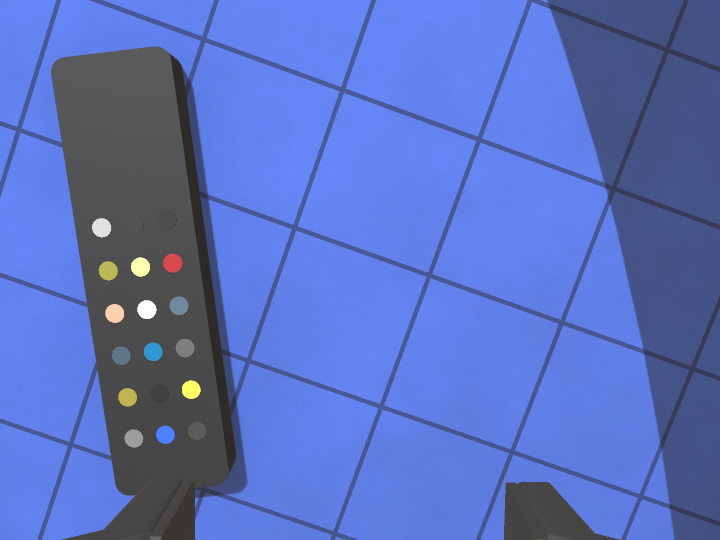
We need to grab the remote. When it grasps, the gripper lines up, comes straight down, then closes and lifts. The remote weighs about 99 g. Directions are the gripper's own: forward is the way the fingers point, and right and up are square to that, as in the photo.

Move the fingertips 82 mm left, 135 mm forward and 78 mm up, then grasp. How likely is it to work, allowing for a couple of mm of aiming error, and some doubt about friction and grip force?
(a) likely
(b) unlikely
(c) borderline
a

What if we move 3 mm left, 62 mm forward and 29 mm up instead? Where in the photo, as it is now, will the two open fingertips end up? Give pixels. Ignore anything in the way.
(229, 327) and (450, 329)

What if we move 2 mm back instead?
(192, 522) and (504, 524)

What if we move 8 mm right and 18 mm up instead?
(232, 431) and (544, 434)

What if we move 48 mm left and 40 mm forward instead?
(43, 449) and (287, 451)

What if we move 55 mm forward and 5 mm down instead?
(238, 449) and (462, 451)

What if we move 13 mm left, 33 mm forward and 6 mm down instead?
(171, 485) and (423, 487)
